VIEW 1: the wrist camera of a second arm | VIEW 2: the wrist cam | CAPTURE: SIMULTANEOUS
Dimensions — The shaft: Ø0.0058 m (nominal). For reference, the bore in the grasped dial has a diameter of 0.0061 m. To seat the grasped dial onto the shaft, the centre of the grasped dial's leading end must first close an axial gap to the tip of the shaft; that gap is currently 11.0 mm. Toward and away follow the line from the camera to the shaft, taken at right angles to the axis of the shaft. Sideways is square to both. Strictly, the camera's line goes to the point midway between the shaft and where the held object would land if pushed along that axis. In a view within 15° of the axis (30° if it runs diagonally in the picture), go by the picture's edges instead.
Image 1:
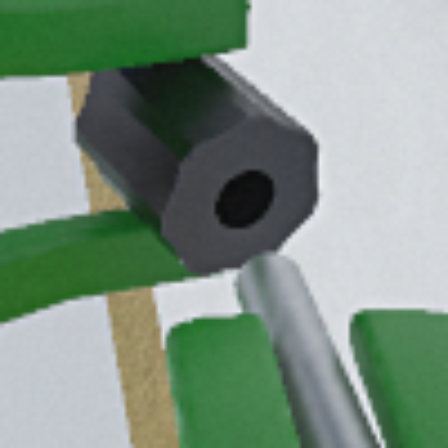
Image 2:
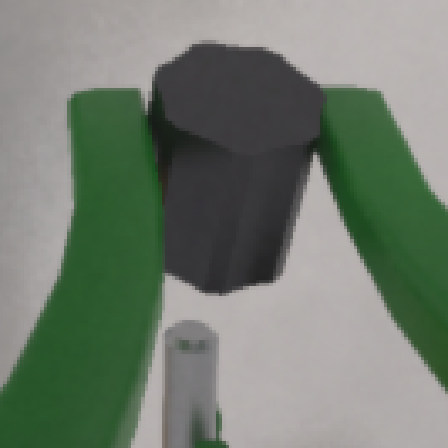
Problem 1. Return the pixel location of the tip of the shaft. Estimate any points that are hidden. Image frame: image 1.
x=266, y=278

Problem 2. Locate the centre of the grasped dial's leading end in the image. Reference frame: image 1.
x=245, y=199

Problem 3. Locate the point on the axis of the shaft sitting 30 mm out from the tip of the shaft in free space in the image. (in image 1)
x=205, y=128

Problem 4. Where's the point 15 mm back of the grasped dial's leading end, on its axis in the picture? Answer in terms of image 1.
x=168, y=126

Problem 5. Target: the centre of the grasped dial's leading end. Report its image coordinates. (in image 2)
x=210, y=234

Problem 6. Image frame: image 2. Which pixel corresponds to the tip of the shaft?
x=191, y=330

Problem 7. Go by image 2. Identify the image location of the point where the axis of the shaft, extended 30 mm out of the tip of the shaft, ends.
x=199, y=62

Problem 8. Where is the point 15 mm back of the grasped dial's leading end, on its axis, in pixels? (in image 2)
x=233, y=125

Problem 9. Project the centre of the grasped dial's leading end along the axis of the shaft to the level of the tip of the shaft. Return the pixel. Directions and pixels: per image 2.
x=207, y=328

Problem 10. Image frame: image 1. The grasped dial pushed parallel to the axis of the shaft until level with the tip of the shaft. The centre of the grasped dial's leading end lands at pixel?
x=270, y=260

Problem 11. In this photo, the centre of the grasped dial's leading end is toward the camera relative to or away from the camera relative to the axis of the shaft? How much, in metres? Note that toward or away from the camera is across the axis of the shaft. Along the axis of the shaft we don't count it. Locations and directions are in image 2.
Away, 0.001 m

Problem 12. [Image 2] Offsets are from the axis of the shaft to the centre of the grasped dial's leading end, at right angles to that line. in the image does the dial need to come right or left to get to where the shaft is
left

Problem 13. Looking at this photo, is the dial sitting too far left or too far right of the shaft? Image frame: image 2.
It's sitting too far right.

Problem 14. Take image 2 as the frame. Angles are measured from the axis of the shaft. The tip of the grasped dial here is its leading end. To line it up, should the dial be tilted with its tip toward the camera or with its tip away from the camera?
Tilt it 18° with its tip toward the camera.

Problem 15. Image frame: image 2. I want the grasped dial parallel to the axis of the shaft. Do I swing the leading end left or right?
Right
